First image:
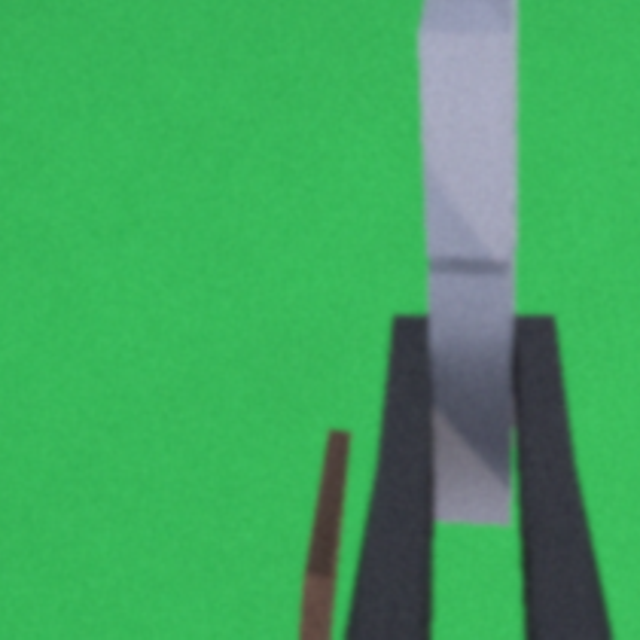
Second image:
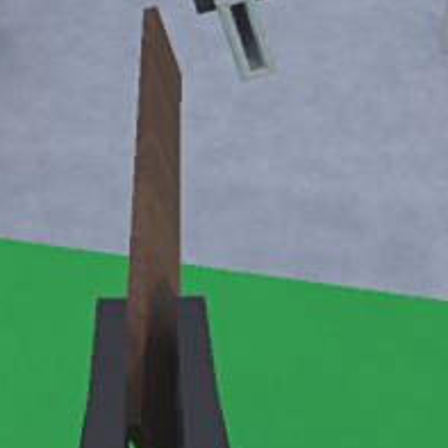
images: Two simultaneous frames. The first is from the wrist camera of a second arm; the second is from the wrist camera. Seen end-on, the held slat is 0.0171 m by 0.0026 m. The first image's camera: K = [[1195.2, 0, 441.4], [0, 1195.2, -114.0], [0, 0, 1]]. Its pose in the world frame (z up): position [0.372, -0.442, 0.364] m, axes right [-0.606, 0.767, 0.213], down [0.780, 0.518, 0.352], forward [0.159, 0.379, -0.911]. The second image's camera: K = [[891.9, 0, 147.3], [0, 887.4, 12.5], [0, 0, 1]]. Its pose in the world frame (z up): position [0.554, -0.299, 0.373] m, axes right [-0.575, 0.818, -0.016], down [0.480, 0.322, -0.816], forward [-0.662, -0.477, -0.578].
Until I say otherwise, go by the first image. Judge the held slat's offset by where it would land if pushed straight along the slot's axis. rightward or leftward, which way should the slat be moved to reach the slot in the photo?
rightward

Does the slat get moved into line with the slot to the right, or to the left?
right

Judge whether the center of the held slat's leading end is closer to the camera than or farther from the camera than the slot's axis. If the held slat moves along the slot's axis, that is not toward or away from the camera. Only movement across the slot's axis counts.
closer

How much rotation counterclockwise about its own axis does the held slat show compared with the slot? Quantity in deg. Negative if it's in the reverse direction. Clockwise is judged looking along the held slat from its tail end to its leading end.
-1

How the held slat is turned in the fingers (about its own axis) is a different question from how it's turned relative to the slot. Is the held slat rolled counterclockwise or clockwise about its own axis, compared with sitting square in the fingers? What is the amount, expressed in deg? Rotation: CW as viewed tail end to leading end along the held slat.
15° counterclockwise

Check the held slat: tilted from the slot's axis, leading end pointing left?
no

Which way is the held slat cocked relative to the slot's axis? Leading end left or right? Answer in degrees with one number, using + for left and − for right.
-7
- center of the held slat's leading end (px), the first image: [329, 497]
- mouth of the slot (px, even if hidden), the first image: [479, 433]
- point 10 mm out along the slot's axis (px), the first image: [479, 500]
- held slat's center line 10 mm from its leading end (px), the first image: [323, 564]
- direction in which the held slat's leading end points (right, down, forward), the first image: [0.10, -0.91, -0.40]
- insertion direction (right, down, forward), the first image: [-0.02, -0.91, -0.41]
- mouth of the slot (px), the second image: [247, 39]
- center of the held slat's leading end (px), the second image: [162, 41]
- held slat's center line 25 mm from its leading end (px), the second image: [160, 142]
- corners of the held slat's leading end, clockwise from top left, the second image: [143, 7], [156, 5], [181, 72], [168, 75]
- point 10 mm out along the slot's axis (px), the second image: [257, 75]
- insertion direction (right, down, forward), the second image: [-0.09, -0.61, 0.79]
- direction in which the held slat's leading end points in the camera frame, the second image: [0.03, -0.63, 0.77]
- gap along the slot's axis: 2 mm
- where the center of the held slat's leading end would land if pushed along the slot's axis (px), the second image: [161, 35]
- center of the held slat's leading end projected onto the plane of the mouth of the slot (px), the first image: [328, 485]

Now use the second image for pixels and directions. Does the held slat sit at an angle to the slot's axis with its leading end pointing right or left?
right
